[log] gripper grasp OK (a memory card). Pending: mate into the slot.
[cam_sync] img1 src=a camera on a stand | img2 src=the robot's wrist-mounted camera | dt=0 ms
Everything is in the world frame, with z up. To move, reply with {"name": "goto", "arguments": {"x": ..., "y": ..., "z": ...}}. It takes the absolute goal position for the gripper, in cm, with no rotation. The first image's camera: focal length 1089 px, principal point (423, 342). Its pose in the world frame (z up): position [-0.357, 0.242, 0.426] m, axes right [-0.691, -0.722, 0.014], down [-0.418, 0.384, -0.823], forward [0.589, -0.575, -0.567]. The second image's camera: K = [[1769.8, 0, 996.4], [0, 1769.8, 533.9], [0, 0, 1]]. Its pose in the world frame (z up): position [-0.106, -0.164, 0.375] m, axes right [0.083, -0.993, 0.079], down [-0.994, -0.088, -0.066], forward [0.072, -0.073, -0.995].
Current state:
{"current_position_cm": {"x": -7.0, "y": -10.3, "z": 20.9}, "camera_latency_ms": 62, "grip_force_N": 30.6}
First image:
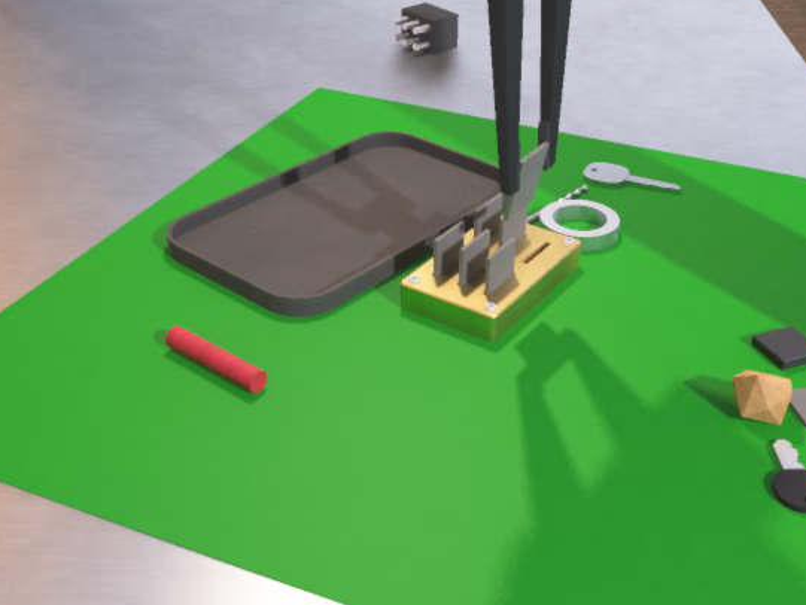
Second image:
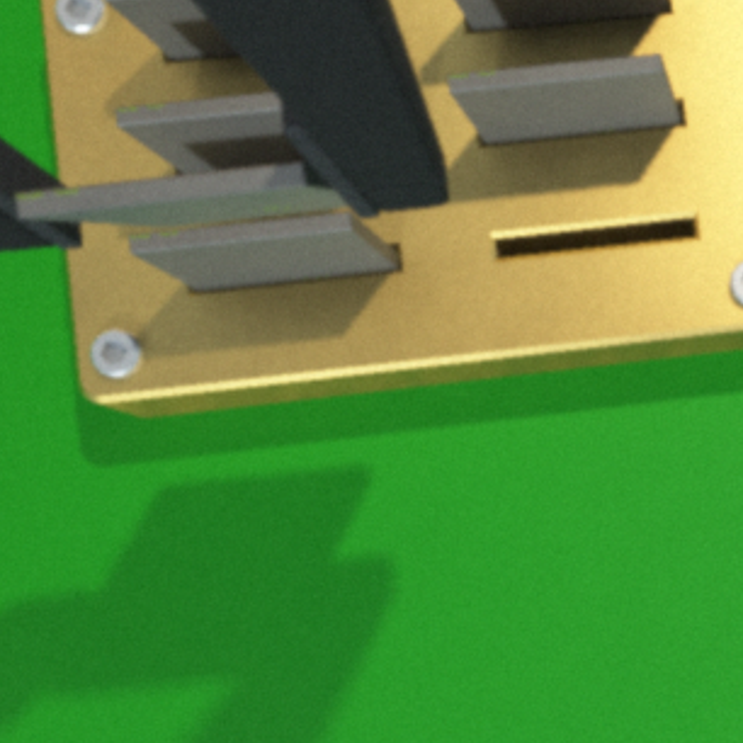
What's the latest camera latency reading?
62 ms
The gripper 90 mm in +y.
{"name": "goto", "arguments": {"x": -7.0, "y": -1.3, "z": 20.9}}
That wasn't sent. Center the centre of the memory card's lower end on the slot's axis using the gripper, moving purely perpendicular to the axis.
{"name": "goto", "arguments": {"x": -6.2, "y": -12.8, "z": 20.9}}
